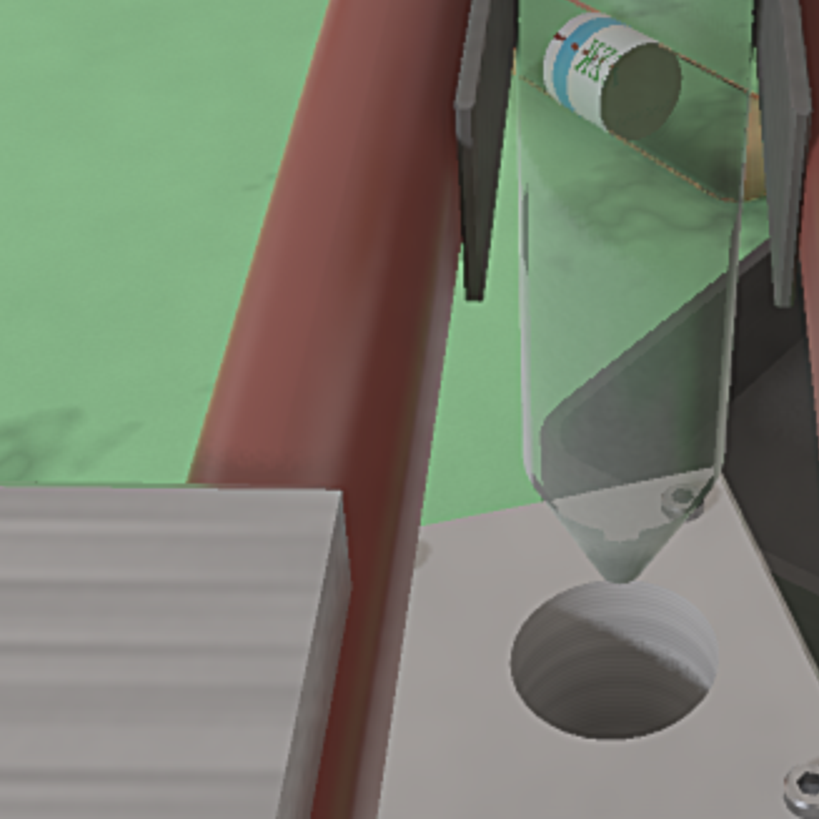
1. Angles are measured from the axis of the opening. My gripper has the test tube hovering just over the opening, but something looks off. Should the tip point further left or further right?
Further right.
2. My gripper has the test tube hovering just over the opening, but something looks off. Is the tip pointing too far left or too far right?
Too far left.
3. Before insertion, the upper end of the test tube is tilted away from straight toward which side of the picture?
Right
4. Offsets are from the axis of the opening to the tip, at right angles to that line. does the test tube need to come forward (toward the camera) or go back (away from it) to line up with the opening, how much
back, 4.7 mm
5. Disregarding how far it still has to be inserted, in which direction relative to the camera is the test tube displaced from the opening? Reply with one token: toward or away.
toward
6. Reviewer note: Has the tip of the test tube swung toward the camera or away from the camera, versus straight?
The tip has swung 13° away from the camera.
